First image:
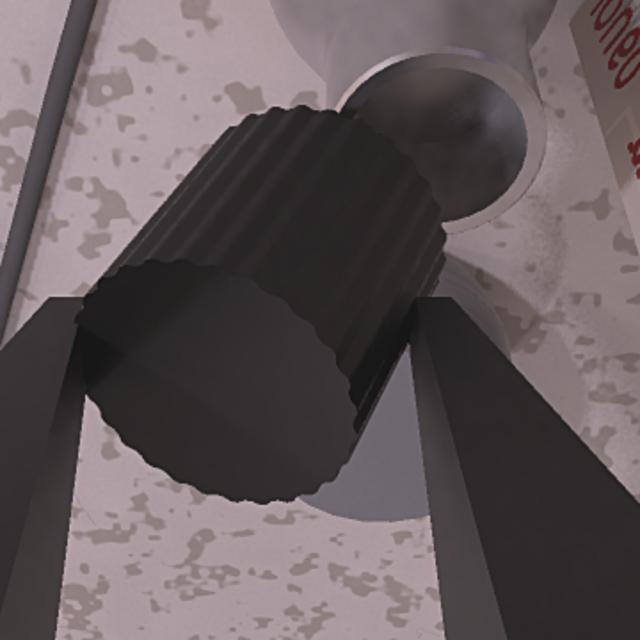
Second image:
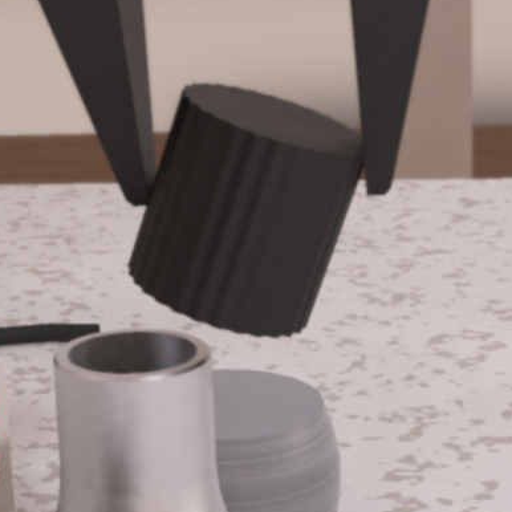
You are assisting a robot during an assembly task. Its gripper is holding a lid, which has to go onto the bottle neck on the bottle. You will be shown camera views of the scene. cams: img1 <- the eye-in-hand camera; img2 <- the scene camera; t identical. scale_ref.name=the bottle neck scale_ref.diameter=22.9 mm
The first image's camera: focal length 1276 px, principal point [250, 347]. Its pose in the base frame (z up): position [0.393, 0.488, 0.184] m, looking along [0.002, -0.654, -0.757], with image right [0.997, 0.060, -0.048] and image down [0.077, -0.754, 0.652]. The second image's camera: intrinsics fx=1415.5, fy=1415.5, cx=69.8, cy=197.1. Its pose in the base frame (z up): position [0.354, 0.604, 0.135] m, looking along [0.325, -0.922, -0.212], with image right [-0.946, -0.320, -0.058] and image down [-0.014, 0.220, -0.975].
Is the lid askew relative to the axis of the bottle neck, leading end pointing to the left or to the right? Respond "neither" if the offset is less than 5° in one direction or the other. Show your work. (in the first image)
Leading end at [318, 225]
20 mm back along its center line: [242, 340]
If it were straight, that would be at [316, 353]
The difference has a component of 73.8 px to the left
At about 11.01 px/mm, that's 73.8 / 11.01 = 6.7 mm
Its rear end leans asin(6.7 / 20) = 20° that way, so its leading end points to the right
Answer: right
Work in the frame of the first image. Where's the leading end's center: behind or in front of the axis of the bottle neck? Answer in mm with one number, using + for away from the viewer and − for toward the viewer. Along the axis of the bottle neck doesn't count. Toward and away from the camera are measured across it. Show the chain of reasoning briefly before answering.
The first image: leading end at [318, 225], bottle neck at [435, 149]
The second image: leading end at [217, 293], bottle neck at [132, 351]
Let g be the gap along the axis, d the offset away from the first image's camera, and s the offset to the right in the first image
s ≈ -12.4 mm
In the first image it looks 6.0 mm out along the axis: 0.53 g + 0.84 d + 0.07 s = 6.0
In the second image it looks 7.8 mm out along the axis: 0.95 g + 0.32 d + 0.04 s = 7.8
Solving: g = 7.6 mm, d = 3.4 mm
Answer: 3.4
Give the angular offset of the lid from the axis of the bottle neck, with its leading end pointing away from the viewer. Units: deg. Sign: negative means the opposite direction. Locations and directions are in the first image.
3
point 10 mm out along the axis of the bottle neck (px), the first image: [442, 203]
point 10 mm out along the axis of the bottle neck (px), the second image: [128, 285]
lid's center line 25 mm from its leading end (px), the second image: [271, 132]
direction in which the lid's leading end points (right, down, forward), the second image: [-0.27, 0.91, 0.31]
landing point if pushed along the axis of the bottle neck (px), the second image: [219, 344]
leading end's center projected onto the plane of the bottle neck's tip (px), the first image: [319, 183]
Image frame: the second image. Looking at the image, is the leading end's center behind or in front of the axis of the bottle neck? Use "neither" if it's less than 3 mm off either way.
neither
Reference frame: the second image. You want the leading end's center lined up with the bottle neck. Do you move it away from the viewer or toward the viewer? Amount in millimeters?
toward, 2.1 mm
